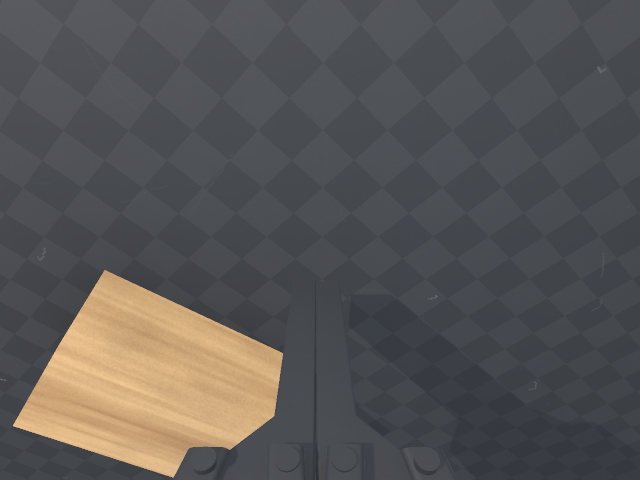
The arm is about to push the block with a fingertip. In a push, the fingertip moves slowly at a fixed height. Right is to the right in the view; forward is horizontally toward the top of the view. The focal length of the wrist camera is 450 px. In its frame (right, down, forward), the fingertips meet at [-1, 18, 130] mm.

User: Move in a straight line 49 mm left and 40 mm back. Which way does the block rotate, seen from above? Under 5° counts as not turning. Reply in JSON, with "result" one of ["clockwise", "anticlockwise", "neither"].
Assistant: {"result": "neither"}
